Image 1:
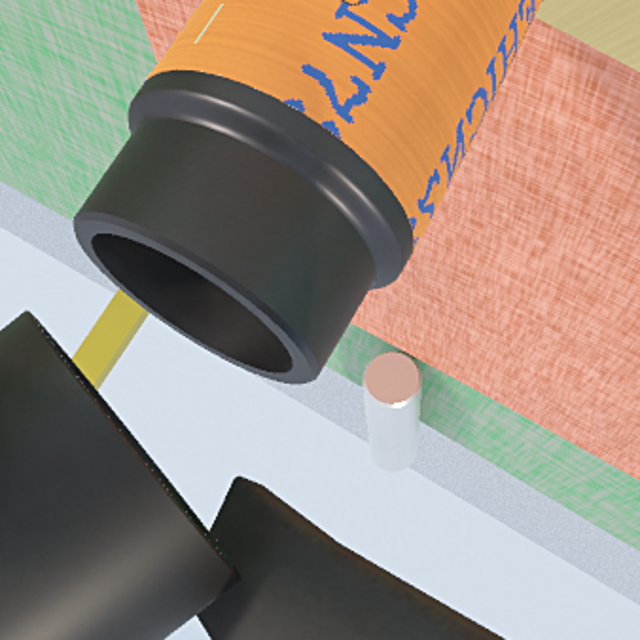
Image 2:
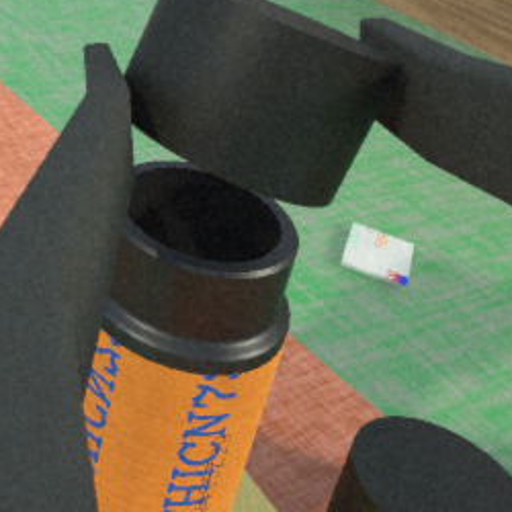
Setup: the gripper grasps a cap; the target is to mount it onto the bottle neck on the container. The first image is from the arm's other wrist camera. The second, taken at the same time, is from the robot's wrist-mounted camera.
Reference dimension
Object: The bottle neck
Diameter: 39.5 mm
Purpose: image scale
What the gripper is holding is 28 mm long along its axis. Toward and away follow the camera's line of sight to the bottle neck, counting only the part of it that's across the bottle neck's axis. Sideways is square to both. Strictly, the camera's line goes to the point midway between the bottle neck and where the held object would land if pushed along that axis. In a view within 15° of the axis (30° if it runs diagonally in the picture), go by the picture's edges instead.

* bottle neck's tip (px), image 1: (190,305)
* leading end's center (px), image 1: (135,443)
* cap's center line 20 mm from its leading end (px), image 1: (10,541)
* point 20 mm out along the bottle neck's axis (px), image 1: (108,429)
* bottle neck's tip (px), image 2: (200,211)
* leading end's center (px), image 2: (218,145)
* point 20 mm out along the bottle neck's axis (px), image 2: (221,127)
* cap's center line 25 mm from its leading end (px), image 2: (277,26)
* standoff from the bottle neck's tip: 20 mm
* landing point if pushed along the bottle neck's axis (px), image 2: (196,232)
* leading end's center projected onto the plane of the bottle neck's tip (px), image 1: (221,311)

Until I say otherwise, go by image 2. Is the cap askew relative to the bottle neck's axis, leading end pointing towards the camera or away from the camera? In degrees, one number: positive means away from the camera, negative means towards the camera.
-15

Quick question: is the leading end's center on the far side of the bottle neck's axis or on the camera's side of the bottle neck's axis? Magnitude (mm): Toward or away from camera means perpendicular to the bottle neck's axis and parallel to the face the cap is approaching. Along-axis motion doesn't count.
camera's side, 8 mm

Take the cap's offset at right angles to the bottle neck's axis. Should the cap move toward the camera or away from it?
away

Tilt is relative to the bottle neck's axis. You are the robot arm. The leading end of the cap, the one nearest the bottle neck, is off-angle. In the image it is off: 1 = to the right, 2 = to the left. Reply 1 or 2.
2
